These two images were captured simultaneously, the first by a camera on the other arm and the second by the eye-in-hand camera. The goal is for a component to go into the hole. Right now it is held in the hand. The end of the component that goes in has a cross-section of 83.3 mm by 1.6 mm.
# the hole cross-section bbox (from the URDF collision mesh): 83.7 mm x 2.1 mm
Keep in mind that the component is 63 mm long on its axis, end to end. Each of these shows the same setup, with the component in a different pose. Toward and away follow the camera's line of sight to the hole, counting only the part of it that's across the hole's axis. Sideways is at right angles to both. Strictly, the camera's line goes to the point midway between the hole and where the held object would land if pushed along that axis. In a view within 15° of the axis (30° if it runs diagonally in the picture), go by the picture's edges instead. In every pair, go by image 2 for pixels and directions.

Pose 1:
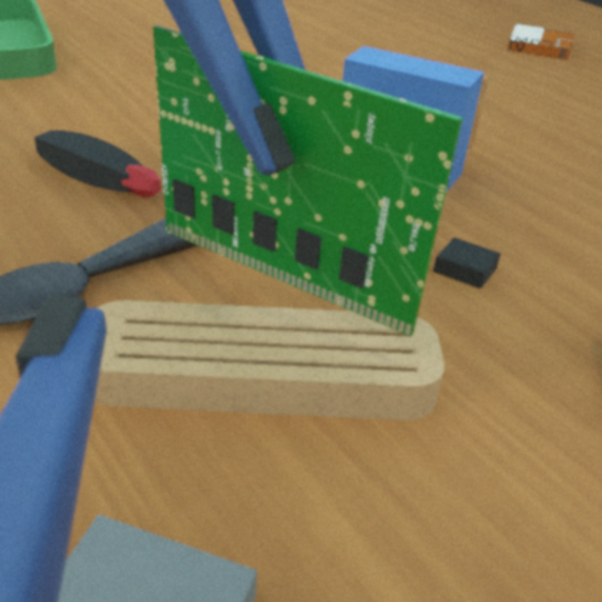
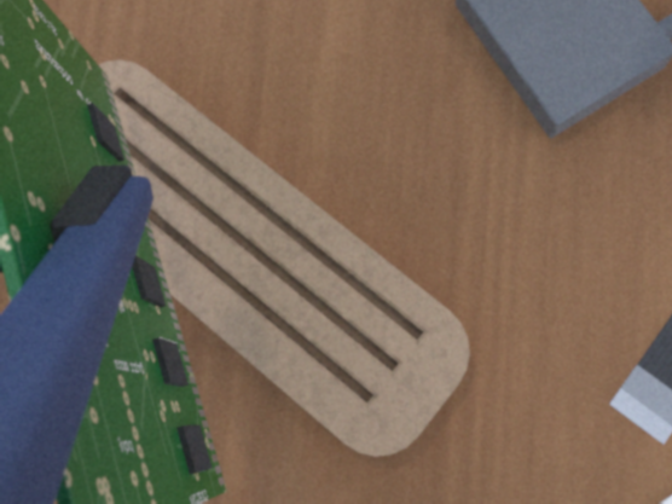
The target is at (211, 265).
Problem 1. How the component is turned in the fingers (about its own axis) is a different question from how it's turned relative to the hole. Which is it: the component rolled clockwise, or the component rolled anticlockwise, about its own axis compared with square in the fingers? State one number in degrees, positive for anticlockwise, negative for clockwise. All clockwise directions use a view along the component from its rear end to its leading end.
18.5
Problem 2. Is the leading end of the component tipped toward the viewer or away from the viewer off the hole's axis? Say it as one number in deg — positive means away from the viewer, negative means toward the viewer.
1.2
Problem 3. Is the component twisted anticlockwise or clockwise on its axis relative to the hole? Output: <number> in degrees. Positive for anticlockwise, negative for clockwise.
-31.1
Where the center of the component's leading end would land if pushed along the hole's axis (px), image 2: (181, 278)
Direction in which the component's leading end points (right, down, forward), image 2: [0.02, 0.26, 0.97]

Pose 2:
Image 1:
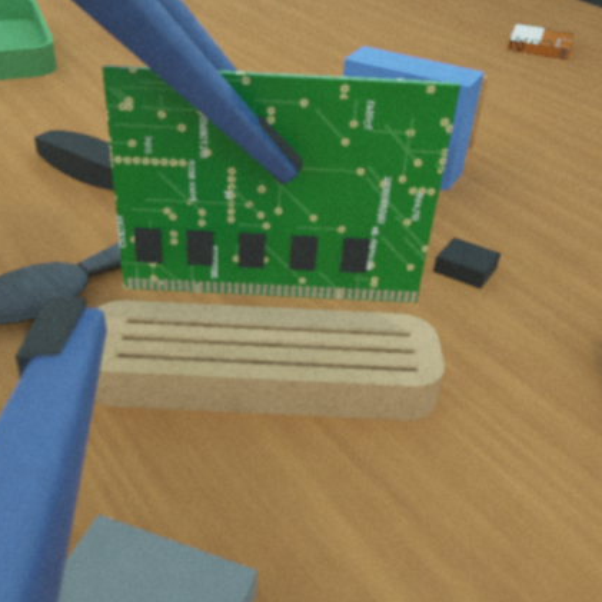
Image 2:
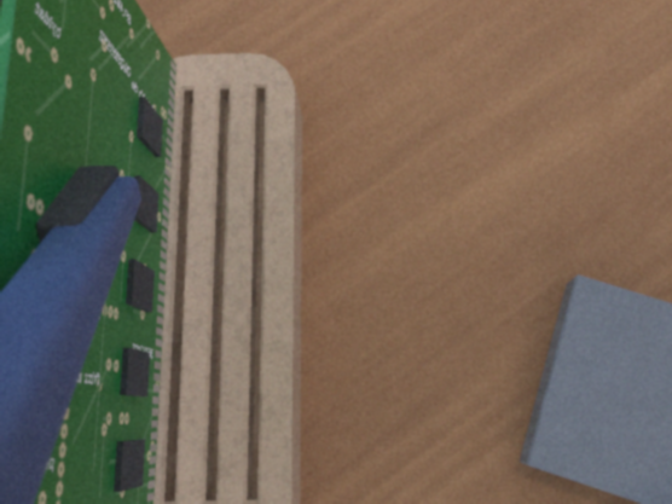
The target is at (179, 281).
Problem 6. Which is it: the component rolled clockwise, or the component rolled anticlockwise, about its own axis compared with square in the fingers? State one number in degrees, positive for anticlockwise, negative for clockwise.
0.0
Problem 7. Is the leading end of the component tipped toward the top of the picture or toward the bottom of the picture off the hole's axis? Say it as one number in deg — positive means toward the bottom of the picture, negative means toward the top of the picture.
0.0
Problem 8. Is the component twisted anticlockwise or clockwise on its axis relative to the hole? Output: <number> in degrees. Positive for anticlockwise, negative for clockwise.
0.0
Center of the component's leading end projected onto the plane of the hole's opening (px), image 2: (179, 281)
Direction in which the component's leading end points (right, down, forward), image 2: [0.02, 0.26, 0.97]

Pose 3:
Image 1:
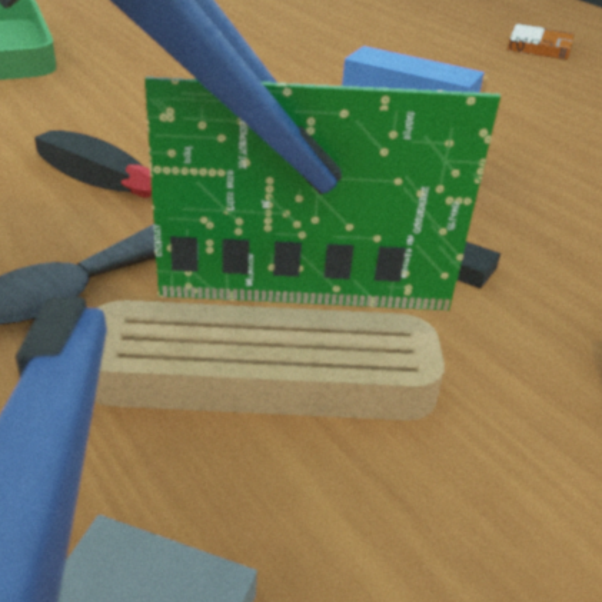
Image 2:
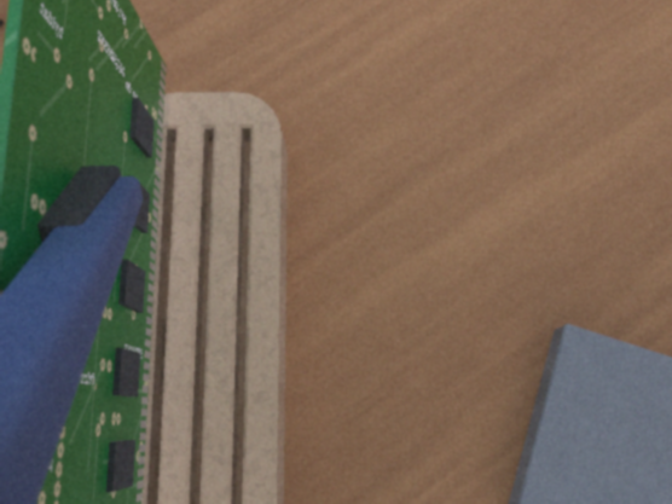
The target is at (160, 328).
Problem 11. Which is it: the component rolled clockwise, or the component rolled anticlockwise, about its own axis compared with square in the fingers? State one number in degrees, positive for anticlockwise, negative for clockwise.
0.0
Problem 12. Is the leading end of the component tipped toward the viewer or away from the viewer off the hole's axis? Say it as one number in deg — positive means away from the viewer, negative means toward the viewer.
0.2
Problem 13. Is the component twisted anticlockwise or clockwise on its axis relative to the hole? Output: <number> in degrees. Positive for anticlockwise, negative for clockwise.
0.0
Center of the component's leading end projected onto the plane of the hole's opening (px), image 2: (163, 279)
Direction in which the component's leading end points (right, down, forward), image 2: [-0.03, 0.26, 0.97]
